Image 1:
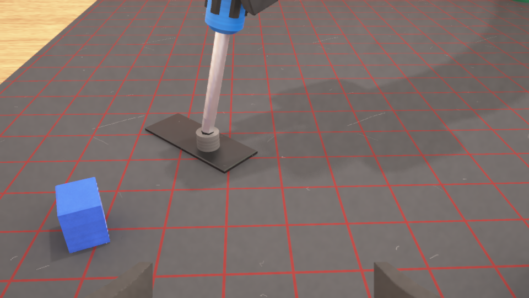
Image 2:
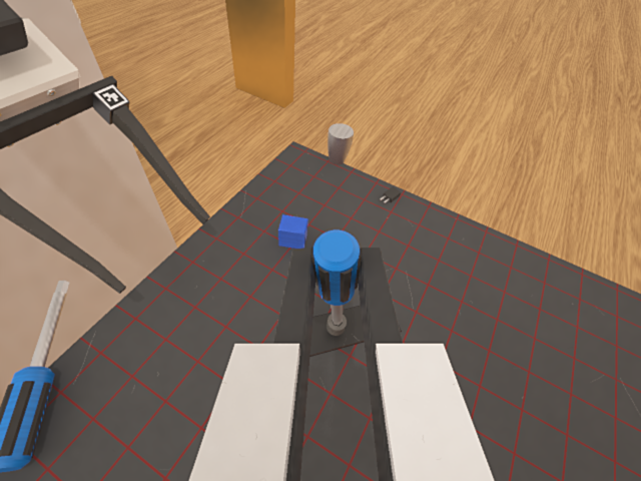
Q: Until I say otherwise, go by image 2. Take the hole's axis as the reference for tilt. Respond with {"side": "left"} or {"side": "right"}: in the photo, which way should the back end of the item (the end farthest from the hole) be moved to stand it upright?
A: {"side": "right"}
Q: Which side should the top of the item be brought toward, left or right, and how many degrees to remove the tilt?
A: Right, 5°
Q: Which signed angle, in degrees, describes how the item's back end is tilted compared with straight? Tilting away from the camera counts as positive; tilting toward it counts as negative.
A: -10°
